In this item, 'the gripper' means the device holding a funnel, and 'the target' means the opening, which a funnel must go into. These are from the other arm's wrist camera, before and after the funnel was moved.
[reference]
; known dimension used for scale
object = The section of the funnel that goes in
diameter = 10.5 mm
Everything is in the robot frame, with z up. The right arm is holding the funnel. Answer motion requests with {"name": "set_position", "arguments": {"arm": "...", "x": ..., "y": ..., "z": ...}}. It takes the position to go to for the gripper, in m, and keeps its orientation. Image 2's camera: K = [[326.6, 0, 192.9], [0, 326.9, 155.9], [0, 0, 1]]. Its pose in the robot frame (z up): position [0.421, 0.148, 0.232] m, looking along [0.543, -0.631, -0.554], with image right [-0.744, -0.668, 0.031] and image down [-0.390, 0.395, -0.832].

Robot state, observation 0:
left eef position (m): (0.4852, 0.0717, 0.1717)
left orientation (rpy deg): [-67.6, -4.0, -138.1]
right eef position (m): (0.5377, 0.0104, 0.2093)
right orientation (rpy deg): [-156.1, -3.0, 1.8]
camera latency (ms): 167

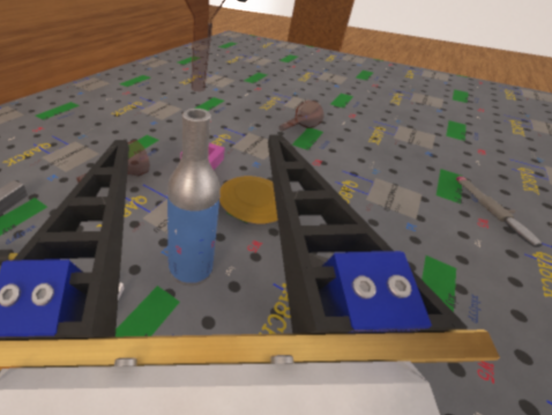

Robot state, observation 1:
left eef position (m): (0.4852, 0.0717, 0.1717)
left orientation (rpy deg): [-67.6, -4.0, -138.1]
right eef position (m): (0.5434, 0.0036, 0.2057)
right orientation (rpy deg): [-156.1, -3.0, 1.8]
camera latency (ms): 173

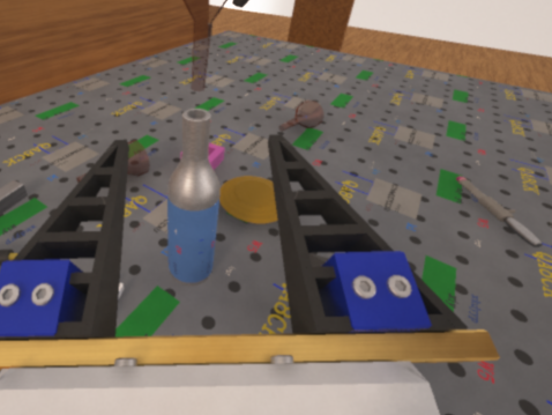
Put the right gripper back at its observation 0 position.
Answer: {"name": "set_position", "arguments": {"arm": "right", "x": 0.5377, "y": 0.0104, "z": 0.2093}}

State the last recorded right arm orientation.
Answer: [-156.1, -3.0, 1.8]

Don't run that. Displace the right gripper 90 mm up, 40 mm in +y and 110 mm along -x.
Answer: {"name": "set_position", "arguments": {"arm": "right", "x": 0.4334, "y": 0.0436, "z": 0.2957}}
